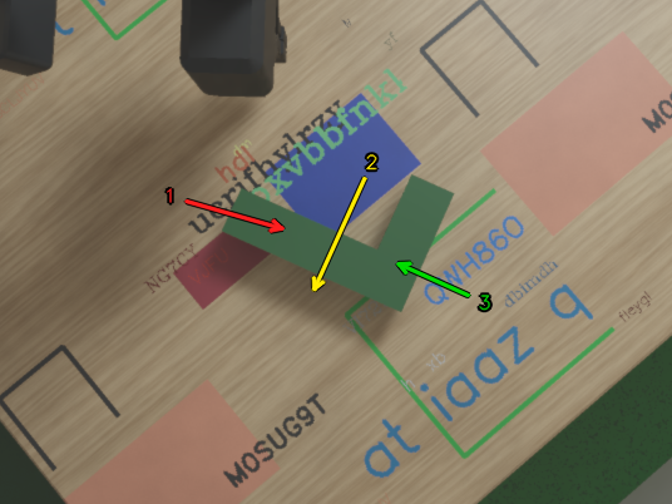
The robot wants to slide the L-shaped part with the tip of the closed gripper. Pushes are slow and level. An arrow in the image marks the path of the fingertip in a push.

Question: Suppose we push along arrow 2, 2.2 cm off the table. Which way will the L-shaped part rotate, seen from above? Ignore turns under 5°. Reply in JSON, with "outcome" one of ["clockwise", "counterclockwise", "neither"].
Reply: {"outcome": "counterclockwise"}
